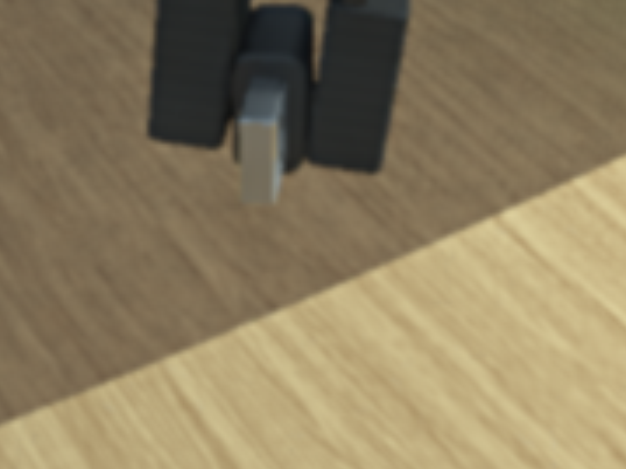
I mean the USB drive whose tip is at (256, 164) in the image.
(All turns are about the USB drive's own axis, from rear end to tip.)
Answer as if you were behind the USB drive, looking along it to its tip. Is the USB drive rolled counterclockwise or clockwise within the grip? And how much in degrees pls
Clockwise, 6°
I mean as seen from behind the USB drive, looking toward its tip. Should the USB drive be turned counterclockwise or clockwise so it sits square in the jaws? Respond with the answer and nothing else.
Counterclockwise
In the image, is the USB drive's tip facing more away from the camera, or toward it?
Toward
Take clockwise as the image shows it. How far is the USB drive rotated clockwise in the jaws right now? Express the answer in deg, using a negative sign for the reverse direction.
-6
